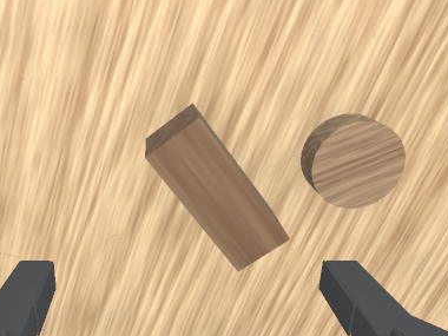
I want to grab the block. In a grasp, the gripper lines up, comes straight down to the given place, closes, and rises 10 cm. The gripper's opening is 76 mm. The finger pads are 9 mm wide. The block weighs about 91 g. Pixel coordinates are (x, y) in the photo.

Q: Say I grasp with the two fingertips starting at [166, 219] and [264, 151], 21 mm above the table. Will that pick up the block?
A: Yes
